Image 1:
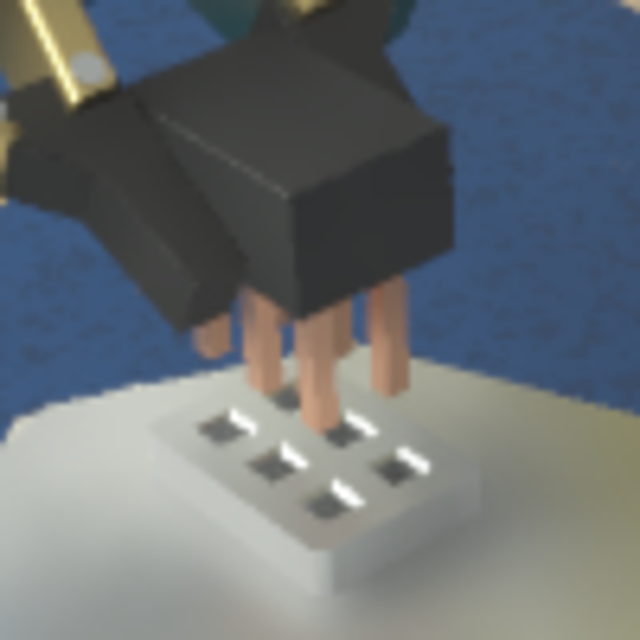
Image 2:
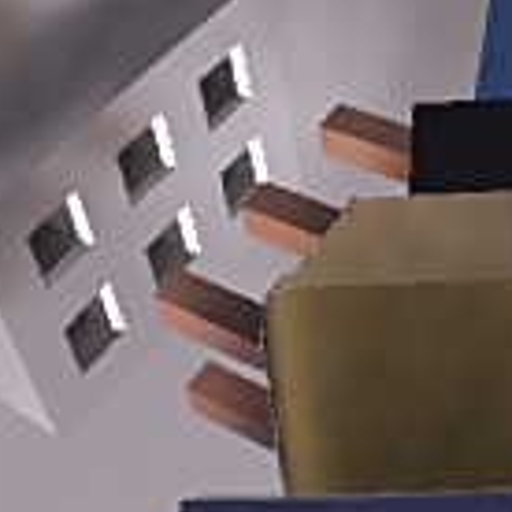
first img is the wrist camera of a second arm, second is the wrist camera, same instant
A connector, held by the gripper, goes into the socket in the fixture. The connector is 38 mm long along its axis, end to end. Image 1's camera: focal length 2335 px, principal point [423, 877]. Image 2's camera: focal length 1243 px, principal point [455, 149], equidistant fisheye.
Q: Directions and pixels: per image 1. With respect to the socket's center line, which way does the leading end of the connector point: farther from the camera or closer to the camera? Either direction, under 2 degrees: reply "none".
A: none
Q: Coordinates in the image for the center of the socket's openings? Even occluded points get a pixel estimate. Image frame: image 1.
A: [310, 446]
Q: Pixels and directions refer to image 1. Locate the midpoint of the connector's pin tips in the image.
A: [301, 368]
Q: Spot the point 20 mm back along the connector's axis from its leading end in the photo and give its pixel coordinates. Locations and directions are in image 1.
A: [290, 236]
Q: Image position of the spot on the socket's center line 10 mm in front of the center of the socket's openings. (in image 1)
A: [304, 386]
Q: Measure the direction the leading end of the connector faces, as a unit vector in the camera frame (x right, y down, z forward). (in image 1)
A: [0.04, 0.70, 0.71]
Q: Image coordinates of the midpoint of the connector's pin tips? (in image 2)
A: [266, 255]
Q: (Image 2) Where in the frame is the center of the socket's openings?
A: [160, 207]
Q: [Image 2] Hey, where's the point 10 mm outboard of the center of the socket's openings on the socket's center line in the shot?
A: [240, 242]
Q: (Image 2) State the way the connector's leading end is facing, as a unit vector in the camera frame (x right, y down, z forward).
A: [-0.87, -0.29, 0.41]
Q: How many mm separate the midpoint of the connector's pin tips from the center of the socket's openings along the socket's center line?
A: 13 mm
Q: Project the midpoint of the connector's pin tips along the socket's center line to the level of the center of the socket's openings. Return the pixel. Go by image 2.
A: [161, 209]
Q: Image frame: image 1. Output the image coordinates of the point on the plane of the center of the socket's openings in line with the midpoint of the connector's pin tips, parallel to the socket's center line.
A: [309, 448]
